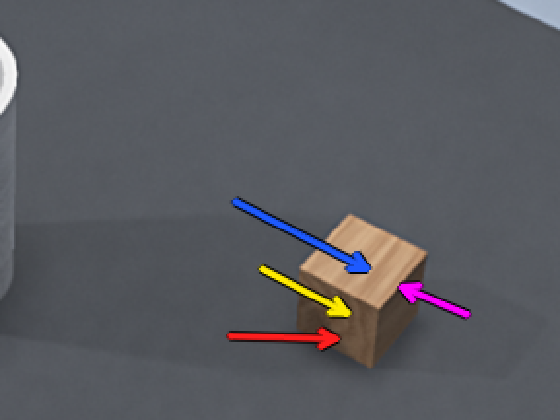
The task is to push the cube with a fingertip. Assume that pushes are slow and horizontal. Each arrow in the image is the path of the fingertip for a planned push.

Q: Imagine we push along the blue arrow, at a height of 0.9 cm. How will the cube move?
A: It slides, and turns clockwise by about 40° (seen from above).

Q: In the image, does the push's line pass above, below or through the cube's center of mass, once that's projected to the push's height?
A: Above it

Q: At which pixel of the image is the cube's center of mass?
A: (360, 291)

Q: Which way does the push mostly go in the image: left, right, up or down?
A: right

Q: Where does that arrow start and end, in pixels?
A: From (236, 202) to (366, 268)
